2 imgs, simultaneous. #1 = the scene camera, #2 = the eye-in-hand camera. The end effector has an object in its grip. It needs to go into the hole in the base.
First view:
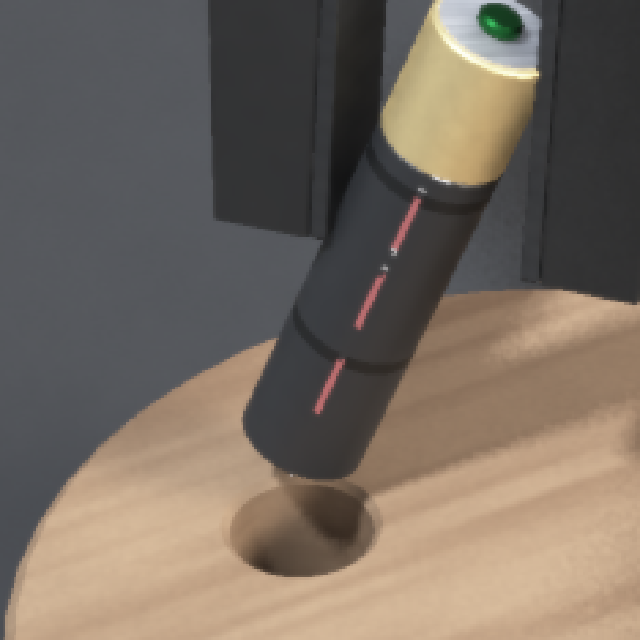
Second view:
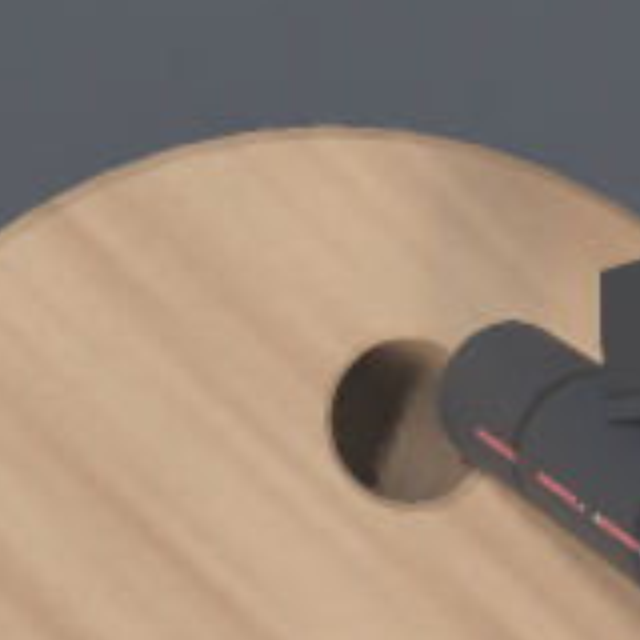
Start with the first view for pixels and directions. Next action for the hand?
Tilt the object's tail end 22° left, pivoting on its tip. Shift the object 5.4 mm closer to the camera. Then slide it straight in.
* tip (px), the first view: [301, 439]
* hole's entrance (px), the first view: [301, 524]
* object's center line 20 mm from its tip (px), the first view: [386, 260]
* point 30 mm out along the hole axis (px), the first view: [288, 232]
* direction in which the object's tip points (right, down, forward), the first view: [-0.39, 0.69, 0.61]
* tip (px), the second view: [502, 390]
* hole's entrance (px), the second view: [413, 419]
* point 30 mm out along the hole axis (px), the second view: [563, 392]
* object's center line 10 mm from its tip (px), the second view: [565, 434]
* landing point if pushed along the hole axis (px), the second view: [481, 394]
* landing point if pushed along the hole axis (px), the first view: [302, 481]
